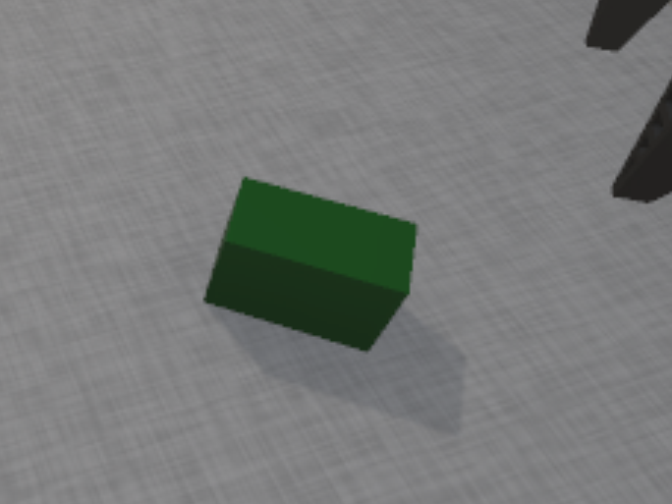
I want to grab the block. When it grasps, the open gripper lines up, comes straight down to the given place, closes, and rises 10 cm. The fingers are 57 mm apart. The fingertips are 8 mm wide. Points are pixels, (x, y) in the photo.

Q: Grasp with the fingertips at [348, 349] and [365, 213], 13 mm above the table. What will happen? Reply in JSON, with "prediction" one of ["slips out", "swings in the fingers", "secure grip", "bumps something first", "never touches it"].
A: {"prediction": "secure grip"}
